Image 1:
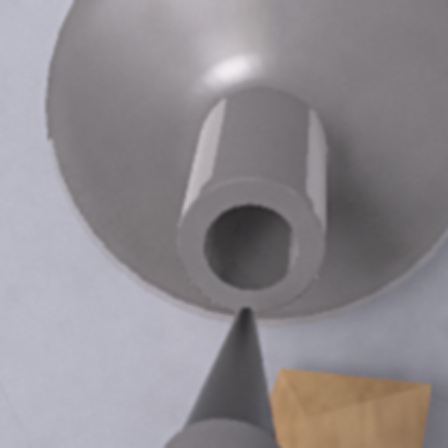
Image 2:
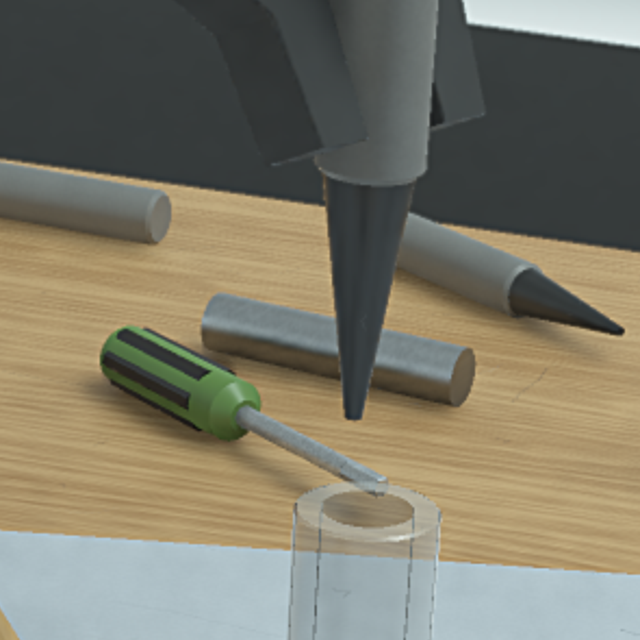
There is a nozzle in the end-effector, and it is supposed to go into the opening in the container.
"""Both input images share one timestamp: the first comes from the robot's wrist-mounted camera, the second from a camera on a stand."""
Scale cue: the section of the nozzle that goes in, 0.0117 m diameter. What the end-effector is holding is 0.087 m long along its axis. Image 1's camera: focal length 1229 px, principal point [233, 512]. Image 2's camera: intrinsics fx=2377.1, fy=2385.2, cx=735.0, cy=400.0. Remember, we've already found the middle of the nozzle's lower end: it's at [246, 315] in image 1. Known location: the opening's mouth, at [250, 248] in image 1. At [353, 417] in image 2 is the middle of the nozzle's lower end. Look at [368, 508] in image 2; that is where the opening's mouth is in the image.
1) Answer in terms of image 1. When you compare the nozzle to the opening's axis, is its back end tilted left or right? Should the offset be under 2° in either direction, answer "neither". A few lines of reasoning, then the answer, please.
Tip at [246, 315]
20 mm back along its center line: [234, 402]
If it were straight, that would be at [235, 402]
The difference has a component of 1.6 px left
At about 9.02 px/mm, that's 1.6 / 9.02 = 0.2 mm
Its back end leans asin(0.2 / 20) = 1° that way, so its tip points right
Answer: neither

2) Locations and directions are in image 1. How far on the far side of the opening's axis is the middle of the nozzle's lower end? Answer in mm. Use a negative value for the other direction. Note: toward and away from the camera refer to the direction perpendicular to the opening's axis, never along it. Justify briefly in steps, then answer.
Image 1: tip at [246, 315], opening at [250, 248]
Image 2: tip at [353, 417], opening at [368, 508]
Let g be the gap along the axis, d the offset away from image 1's camera, and s the offset to the right in image 1
s ≈ 0.4 mm
In image 1 it looks 8.2 mm out along the axis: 0.44 g + 0.9 d = 8.2
In image 2 it looks 11.7 mm out along the axis: 0.92 g + 0.28 d - 0.28 s = 11.7
Solving: g = 11.8 mm, d = 3.3 mm
Answer: 3.3

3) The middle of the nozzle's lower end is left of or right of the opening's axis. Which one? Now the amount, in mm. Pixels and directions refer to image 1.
Right, 0.4 mm
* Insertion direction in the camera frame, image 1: [0.06, -0.61, 0.79]
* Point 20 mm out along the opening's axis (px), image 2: [377, 365]
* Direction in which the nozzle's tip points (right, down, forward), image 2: [-0.12, 0.94, 0.33]
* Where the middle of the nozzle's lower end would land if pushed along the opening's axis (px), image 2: [347, 501]
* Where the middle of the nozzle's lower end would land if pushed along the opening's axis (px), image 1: [251, 271]

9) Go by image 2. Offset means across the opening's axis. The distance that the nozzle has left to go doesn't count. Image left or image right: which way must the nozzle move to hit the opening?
Image right

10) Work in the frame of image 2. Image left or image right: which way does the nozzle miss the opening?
Image left
